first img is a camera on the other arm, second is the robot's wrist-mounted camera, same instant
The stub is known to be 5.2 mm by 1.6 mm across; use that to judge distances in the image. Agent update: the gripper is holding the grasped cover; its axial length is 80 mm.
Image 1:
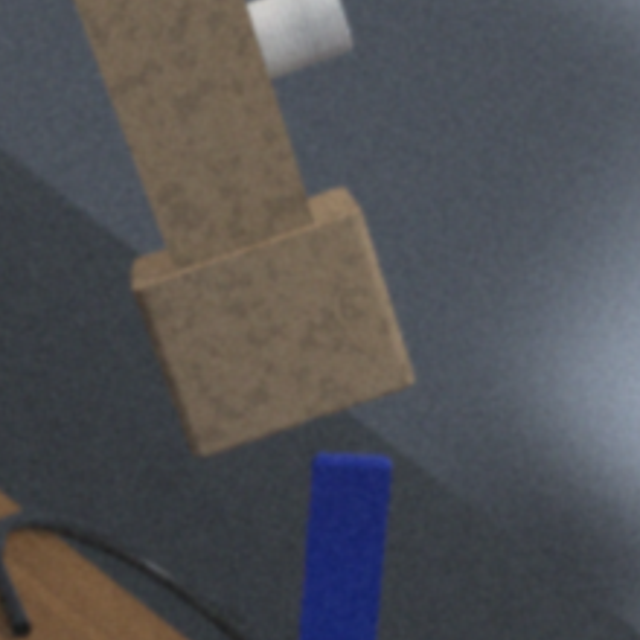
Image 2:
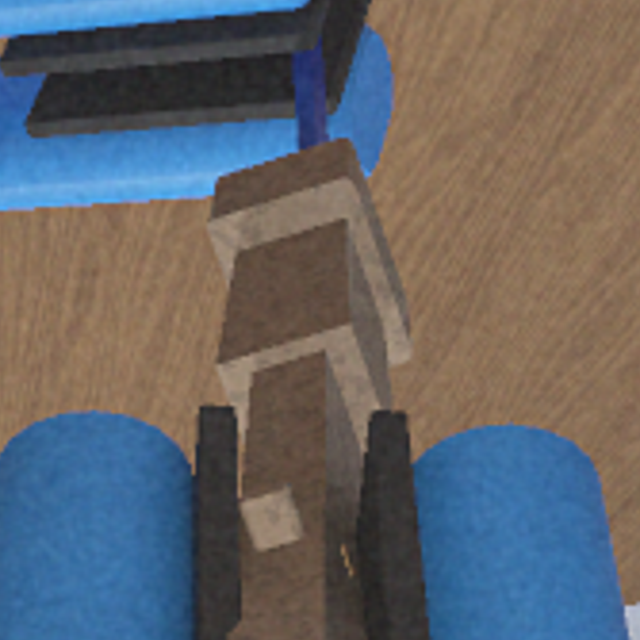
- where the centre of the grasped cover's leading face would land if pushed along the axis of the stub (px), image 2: (309, 214)
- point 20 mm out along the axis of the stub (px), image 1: (377, 155)
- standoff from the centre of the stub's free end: 0.004 m
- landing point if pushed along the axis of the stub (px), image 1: (295, 453)
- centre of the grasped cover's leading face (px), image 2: (311, 242)

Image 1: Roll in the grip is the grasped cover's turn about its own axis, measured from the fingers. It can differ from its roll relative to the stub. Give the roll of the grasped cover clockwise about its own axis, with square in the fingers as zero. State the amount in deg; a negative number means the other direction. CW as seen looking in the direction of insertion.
-22
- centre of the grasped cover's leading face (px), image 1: (298, 402)
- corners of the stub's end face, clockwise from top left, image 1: (312, 450), (390, 454), (392, 462), (313, 458)
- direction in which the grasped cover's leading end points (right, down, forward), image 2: [0.06, -0.26, 0.96]
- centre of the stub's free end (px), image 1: (352, 456)

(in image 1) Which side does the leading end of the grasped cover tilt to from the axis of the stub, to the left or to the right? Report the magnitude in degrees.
22° right

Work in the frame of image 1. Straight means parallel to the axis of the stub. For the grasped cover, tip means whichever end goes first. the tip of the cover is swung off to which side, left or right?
right

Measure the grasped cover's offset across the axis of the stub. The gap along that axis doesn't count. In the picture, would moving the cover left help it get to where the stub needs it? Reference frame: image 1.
No

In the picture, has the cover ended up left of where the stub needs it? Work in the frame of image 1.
Yes
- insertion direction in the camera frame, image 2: [0.00, -0.60, 0.80]
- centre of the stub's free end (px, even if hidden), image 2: (320, 249)
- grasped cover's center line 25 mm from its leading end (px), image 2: (308, 355)

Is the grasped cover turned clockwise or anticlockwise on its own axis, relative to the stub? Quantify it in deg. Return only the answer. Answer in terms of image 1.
3° anticlockwise
